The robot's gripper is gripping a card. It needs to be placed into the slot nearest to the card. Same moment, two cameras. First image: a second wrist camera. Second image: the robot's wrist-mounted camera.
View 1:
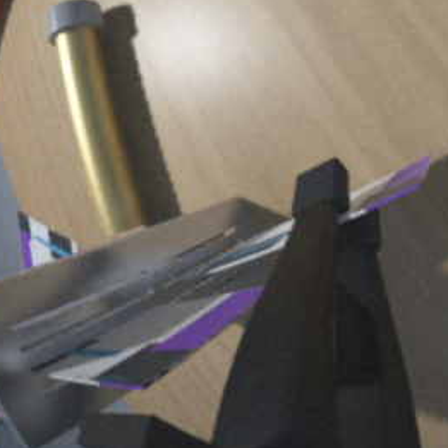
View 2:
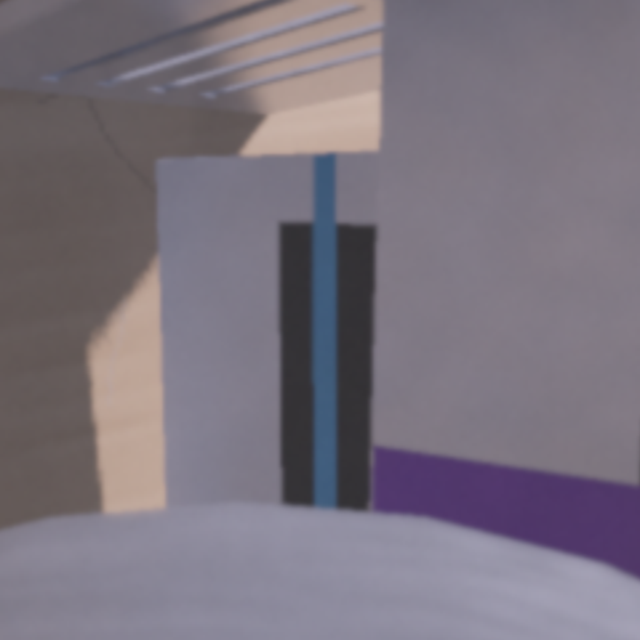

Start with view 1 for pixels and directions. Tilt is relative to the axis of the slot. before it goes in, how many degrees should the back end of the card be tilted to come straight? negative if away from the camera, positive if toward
+3°
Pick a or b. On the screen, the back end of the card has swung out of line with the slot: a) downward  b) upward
b
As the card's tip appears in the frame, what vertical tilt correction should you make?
Tip tilted up
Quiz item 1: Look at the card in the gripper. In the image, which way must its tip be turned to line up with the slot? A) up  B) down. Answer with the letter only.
A
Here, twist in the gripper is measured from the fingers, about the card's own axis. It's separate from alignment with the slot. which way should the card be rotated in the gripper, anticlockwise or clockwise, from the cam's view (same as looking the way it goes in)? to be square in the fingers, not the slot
anticlockwise
